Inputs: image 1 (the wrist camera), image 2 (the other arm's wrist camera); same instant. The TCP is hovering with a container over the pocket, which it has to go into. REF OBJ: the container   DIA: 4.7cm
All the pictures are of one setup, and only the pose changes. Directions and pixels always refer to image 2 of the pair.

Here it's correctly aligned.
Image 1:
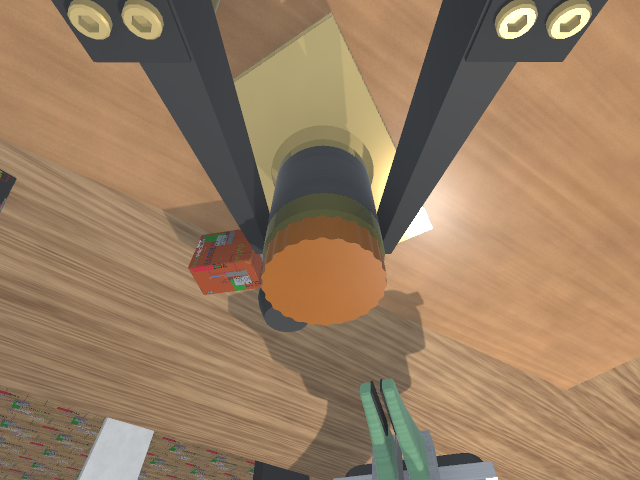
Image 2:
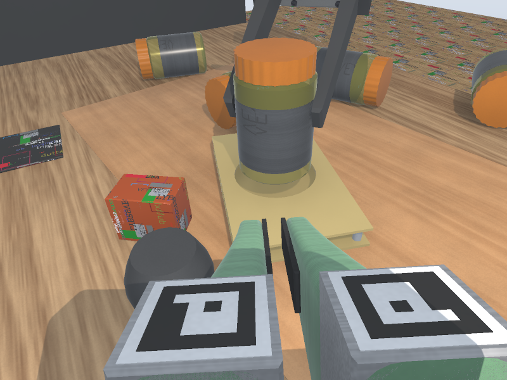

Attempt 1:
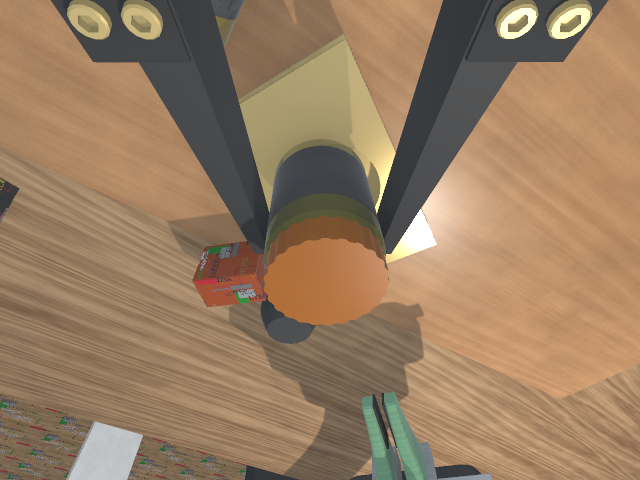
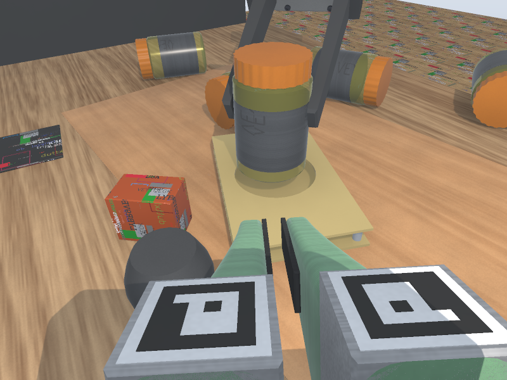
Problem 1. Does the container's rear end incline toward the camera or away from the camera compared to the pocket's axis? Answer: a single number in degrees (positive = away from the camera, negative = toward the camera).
-0.5
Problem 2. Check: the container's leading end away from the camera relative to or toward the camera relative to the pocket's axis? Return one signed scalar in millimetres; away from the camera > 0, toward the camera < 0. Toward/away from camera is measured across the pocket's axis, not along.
9
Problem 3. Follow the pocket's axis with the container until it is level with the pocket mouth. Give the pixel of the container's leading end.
[270, 165]
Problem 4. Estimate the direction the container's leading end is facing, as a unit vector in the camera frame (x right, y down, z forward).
[0.02, 0.79, 0.61]

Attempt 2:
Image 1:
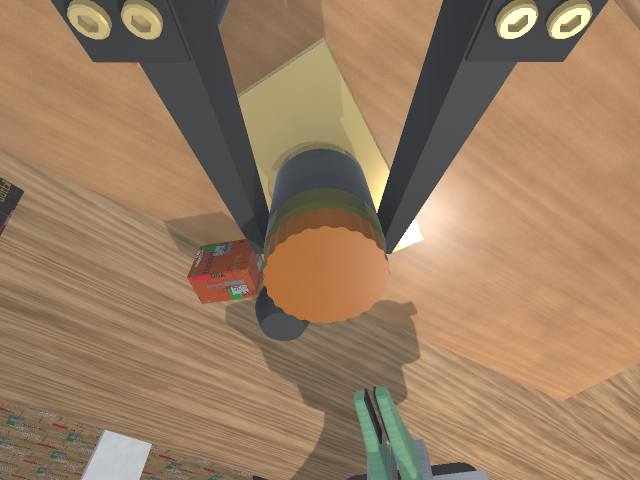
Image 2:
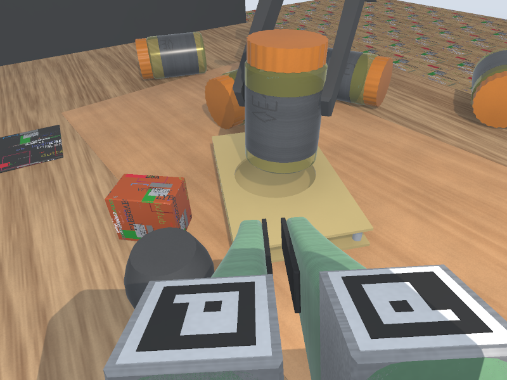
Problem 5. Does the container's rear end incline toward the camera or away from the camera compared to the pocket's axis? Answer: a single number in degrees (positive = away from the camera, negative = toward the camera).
1.7
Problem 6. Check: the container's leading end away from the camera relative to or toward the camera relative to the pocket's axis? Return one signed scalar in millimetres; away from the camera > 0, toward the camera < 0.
6
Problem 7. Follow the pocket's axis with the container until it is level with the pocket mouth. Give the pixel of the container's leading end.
[280, 167]
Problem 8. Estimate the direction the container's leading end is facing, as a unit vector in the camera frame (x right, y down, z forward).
[0.00, 0.82, 0.58]

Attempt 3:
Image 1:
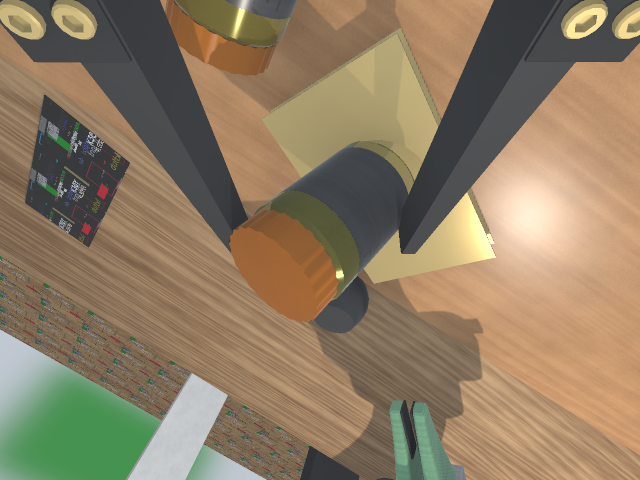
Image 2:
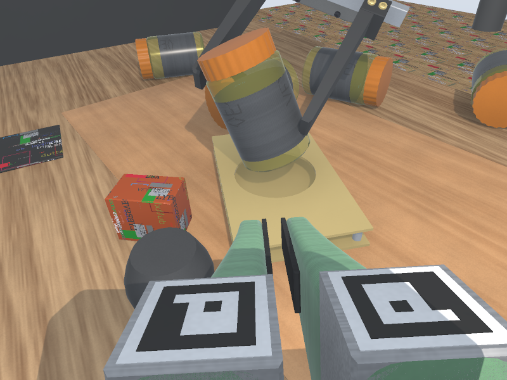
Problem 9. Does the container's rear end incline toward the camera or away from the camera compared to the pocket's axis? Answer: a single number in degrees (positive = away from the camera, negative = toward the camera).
4.8
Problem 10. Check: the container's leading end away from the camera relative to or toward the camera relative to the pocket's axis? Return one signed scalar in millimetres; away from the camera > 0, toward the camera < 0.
8
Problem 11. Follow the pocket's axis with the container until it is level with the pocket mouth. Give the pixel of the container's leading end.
[277, 165]
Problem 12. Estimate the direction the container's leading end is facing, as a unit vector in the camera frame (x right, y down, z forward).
[0.38, 0.80, 0.47]

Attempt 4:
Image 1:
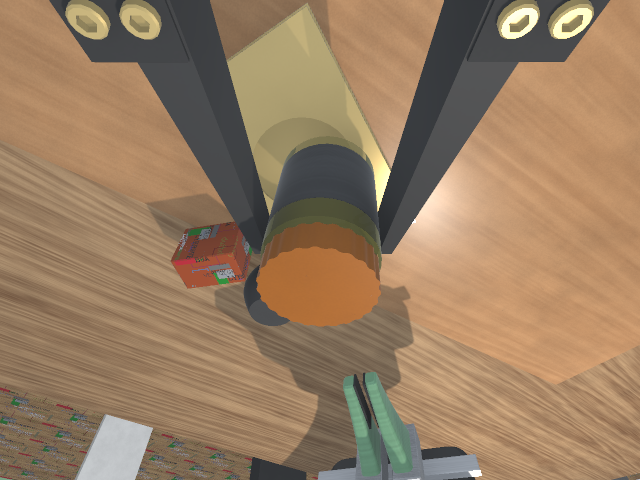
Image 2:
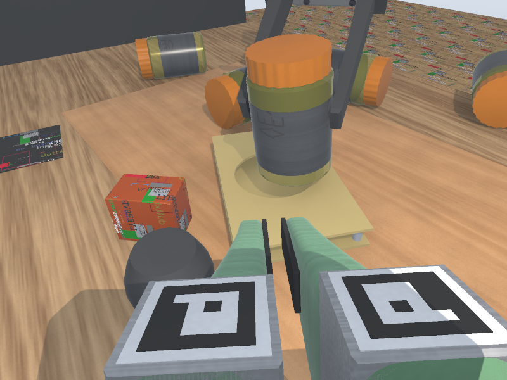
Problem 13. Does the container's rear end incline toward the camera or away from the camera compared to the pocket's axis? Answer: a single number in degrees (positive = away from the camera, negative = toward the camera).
-2.3
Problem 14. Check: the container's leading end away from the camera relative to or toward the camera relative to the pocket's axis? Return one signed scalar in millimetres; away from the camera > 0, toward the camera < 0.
-4
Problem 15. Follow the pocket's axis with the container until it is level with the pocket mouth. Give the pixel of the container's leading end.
[293, 176]
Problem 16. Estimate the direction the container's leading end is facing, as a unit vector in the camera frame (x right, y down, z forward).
[0.12, 0.77, 0.62]
